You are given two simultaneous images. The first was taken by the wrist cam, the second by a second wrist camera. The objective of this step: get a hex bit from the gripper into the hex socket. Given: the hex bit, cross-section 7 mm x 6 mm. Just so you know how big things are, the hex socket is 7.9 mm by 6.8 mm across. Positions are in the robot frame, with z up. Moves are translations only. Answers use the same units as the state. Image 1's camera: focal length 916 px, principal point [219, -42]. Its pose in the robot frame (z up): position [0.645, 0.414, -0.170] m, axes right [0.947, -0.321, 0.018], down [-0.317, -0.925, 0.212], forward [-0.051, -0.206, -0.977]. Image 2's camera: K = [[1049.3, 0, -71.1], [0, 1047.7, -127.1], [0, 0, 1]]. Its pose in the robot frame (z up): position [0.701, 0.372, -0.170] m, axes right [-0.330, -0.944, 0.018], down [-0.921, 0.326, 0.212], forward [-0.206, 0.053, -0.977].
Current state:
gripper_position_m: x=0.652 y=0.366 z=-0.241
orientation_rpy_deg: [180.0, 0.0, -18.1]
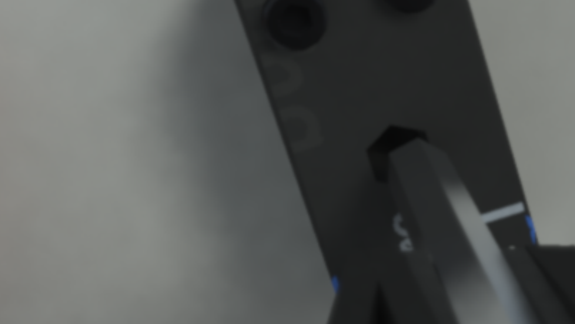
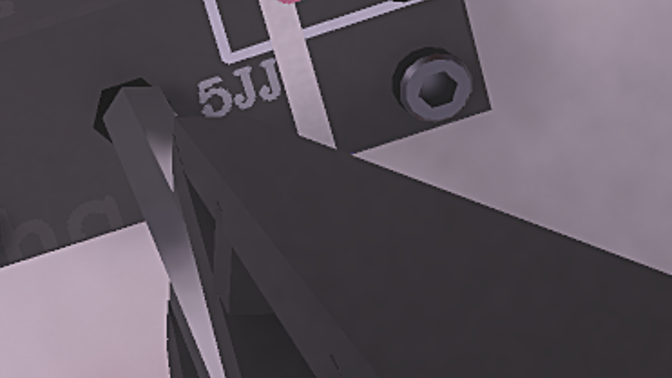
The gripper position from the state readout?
x=0.652 y=0.366 z=-0.241
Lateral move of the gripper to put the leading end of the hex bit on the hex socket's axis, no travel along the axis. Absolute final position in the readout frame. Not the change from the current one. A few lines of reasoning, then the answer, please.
Now at x=0.652 y=0.366 z=-0.241
Move by x=-0.001 y=0.000 z=0.000
x: 0.652 - 0.001 = 0.651
y: 0.366 + 0.000 = 0.366
z: -0.241 + 0.000 = -0.241
Answer: x=0.651 y=0.366 z=-0.241
